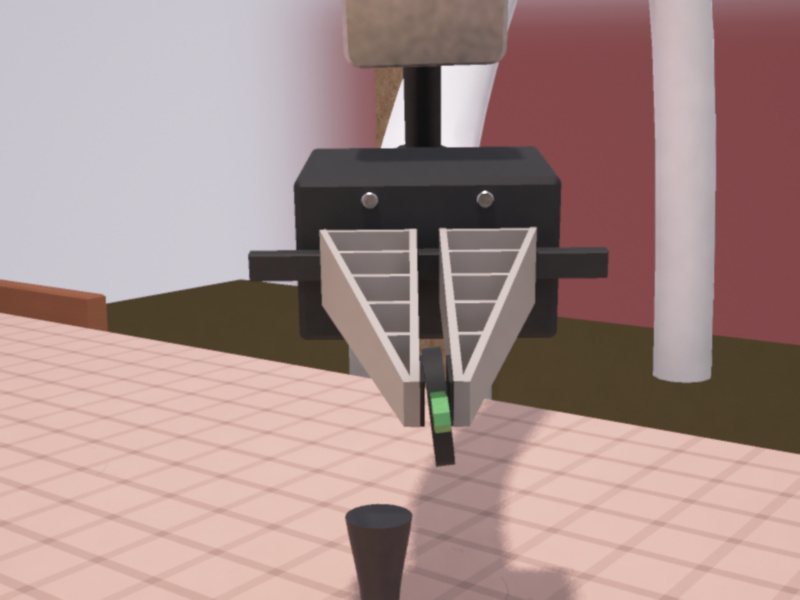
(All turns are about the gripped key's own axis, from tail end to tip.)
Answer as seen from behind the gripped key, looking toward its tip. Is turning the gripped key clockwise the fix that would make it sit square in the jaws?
No
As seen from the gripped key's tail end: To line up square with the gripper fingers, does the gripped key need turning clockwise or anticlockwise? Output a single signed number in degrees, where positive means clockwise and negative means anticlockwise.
-7
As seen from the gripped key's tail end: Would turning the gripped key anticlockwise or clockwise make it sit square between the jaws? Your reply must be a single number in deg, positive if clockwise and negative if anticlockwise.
-7
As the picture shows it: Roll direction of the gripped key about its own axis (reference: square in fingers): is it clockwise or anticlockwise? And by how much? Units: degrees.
Anticlockwise, 7 degrees
